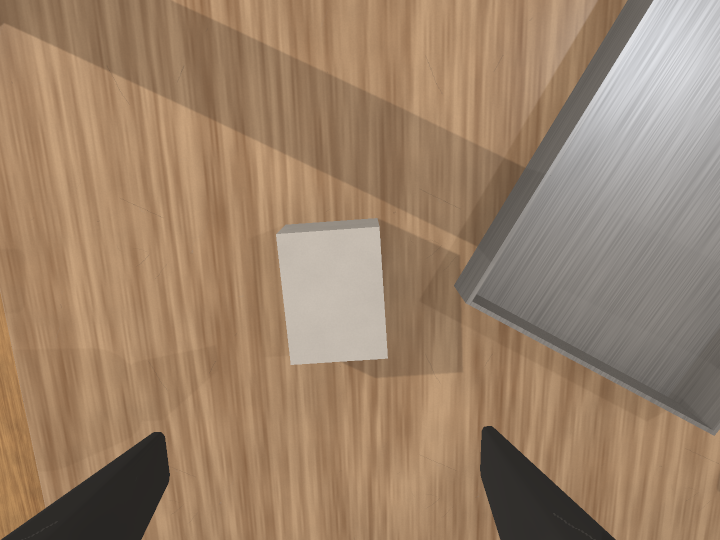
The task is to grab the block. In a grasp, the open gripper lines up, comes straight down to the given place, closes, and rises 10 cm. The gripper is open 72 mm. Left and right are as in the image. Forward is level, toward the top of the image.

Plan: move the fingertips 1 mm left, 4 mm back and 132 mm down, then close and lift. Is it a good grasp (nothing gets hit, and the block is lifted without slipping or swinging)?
No

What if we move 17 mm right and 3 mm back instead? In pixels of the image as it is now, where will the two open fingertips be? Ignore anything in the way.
[241, 467] and [553, 462]

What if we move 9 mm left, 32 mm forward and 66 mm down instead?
[207, 257] and [416, 253]

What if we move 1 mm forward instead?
[167, 450] and [481, 445]

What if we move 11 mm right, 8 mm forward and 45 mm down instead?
[256, 347] and [485, 343]
